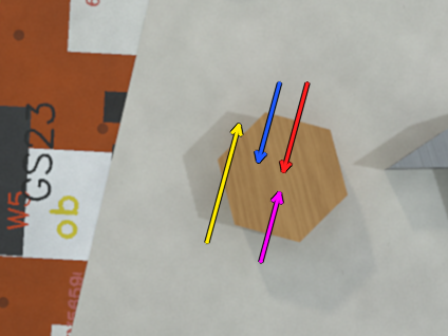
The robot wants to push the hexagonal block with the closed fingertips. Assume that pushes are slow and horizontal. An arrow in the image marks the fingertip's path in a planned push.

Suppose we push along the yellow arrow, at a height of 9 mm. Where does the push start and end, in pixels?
From (207, 242) to (238, 125)

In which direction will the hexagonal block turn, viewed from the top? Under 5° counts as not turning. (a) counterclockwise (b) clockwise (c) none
b
